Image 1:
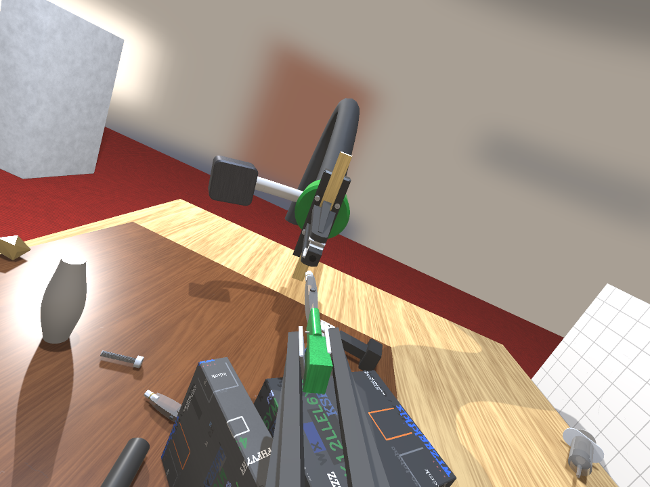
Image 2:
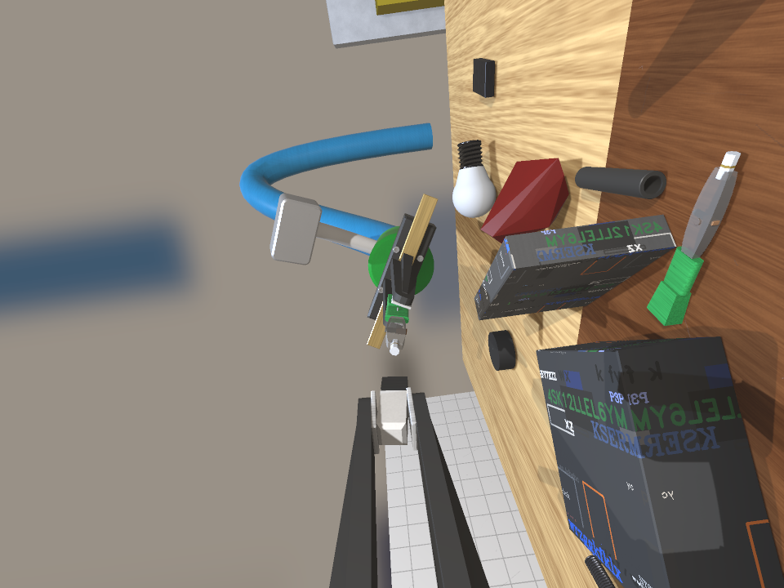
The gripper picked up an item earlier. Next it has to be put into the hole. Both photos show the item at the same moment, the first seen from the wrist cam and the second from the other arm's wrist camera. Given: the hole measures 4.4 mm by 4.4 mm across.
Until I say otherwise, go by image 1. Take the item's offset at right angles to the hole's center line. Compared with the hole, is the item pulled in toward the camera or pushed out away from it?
Pulled in
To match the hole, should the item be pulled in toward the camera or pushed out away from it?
Pushed out
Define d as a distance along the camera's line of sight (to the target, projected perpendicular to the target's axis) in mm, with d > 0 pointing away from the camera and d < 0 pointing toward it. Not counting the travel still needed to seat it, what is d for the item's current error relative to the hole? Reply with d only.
-1.5
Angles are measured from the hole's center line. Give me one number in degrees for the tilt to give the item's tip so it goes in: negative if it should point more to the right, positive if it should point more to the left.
-9.4°
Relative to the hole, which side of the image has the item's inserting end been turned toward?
Left
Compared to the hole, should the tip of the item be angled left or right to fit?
Right.
